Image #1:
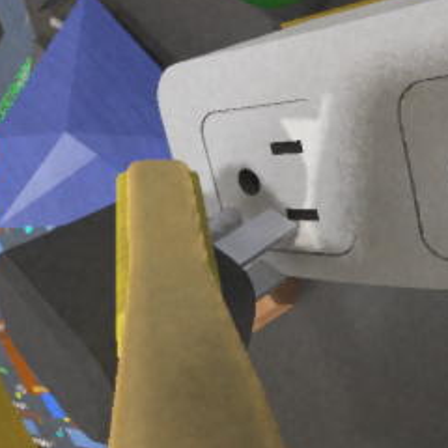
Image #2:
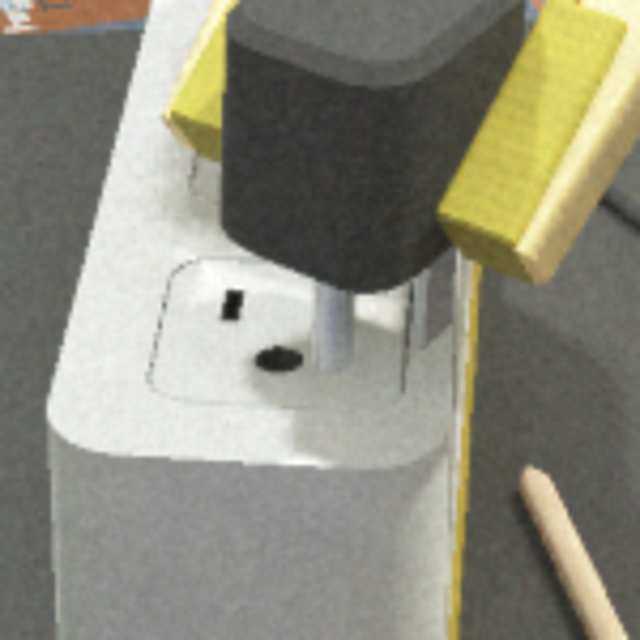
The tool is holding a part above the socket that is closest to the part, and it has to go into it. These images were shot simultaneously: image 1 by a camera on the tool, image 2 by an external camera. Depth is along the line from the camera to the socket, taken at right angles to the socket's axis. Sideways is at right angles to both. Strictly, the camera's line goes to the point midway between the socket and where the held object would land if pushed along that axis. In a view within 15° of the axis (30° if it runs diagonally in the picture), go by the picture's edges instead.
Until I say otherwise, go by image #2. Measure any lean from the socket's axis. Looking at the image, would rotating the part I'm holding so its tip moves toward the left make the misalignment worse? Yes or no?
Yes
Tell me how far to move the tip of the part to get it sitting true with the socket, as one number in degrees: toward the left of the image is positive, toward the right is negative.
-2°
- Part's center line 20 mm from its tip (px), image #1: [177, 282]
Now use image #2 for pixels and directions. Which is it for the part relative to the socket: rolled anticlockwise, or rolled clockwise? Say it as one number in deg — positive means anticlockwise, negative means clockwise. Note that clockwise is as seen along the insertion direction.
-28
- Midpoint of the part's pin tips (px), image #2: [359, 339]
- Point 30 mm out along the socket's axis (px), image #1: [144, 253]
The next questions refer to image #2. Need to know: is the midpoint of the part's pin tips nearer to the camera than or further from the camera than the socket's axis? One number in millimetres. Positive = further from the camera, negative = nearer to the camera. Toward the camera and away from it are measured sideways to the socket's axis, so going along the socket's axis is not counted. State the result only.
-4.9
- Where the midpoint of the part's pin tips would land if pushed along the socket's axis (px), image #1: [266, 226]
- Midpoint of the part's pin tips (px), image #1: [258, 231]
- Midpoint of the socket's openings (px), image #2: [283, 331]
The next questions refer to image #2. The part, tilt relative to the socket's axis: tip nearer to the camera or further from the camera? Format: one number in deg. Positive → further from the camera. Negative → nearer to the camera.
3
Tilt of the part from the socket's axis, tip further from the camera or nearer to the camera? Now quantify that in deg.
3 degrees further
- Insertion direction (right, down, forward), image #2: [0.04, 0.88, 0.47]
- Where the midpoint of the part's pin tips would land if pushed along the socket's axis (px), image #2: [359, 356]
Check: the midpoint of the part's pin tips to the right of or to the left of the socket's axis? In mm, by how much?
8.7 mm right
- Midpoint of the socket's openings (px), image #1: [272, 182]
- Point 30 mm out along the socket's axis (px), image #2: [282, 103]
